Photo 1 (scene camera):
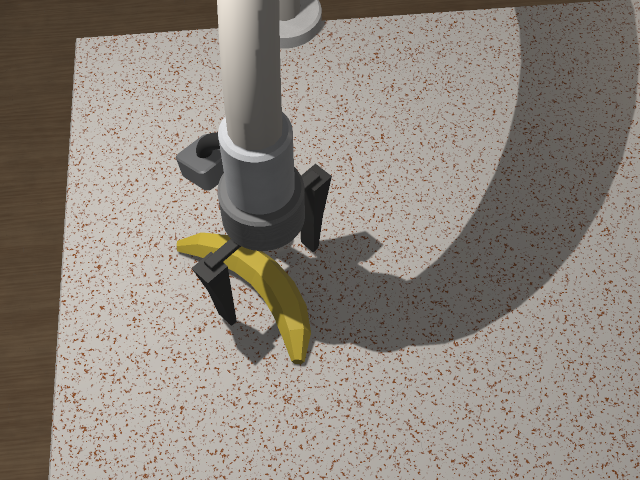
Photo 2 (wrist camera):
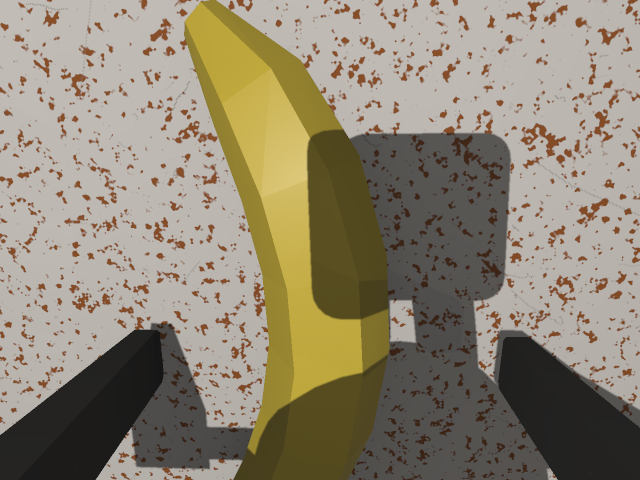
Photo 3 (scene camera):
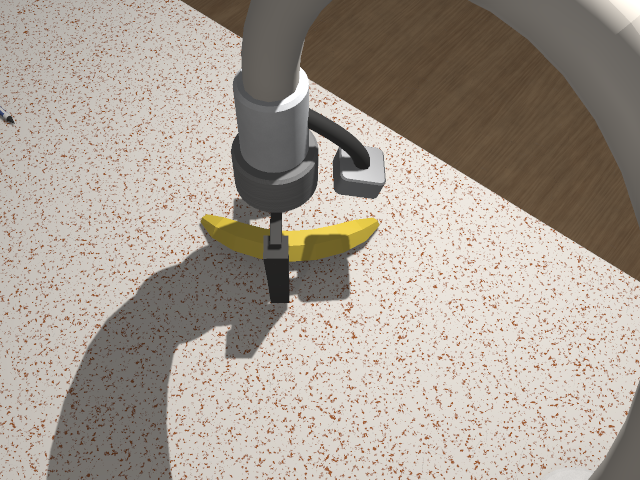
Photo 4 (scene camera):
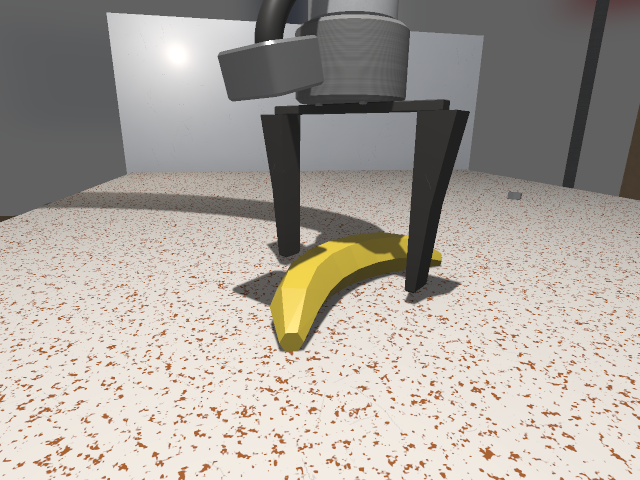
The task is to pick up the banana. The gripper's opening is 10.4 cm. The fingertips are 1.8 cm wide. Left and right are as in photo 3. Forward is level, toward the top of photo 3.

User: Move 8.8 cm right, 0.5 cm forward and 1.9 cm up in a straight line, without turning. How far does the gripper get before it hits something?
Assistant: All the way
